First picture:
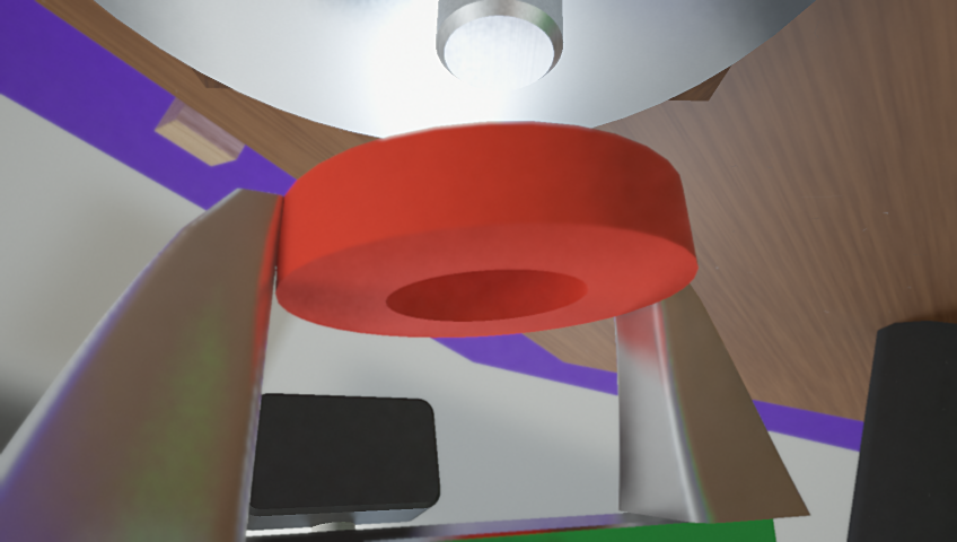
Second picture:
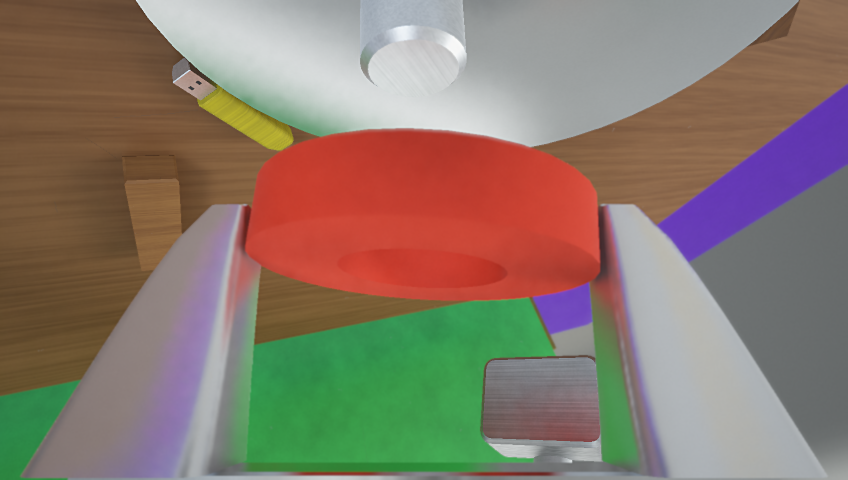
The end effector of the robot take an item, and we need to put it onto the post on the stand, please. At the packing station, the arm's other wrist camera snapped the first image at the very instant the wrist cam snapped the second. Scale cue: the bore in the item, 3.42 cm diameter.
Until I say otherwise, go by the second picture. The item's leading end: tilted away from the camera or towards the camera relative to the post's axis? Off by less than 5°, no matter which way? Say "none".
none
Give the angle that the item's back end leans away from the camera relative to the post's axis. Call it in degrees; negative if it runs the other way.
+1
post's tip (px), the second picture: [413, 70]
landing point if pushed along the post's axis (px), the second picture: [420, 65]
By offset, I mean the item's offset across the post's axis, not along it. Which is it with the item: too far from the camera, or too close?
Too close to the camera, 1.9 mm.
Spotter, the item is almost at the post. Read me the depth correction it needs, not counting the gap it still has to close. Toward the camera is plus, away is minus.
-1.9 mm
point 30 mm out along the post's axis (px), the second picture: [417, 187]
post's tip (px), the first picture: [498, 56]
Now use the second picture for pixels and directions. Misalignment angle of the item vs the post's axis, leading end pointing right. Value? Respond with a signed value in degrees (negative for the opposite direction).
+5
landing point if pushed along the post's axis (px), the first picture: [487, 60]
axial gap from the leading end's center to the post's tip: 35.8 mm
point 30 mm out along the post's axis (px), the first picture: [495, 195]
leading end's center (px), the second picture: [425, 209]
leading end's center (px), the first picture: [482, 226]
